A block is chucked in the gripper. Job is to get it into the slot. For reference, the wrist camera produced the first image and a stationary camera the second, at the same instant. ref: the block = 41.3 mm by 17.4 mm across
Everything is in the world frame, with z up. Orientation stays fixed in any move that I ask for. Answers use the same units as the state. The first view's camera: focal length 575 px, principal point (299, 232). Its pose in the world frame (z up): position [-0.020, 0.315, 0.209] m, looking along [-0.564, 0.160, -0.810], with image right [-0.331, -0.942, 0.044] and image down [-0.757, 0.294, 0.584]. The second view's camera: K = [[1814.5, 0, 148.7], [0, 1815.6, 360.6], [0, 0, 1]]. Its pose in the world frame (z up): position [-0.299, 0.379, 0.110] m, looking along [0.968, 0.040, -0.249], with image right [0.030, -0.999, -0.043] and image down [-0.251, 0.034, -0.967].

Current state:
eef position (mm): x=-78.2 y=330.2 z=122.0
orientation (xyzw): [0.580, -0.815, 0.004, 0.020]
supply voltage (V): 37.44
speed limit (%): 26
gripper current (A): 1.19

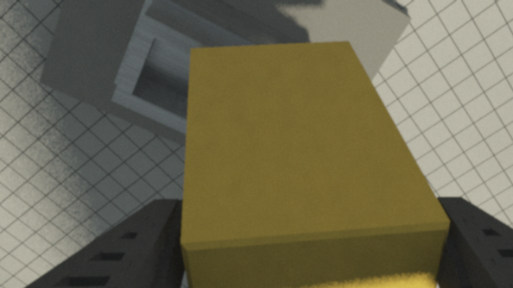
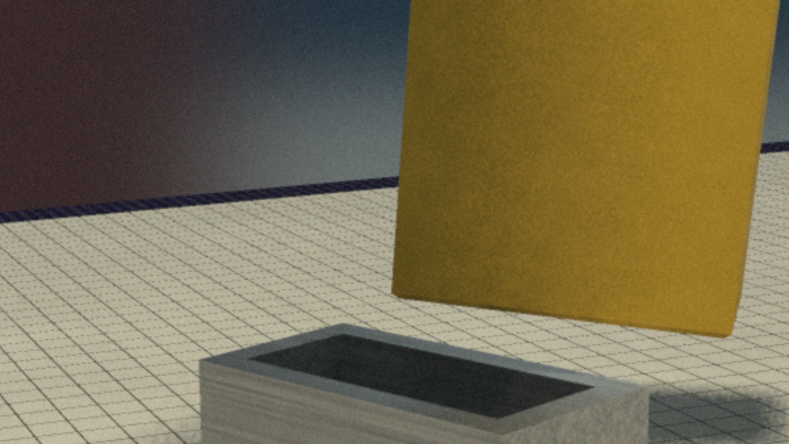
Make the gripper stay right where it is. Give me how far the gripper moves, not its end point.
x=0.0 y=0.0 z=0.0
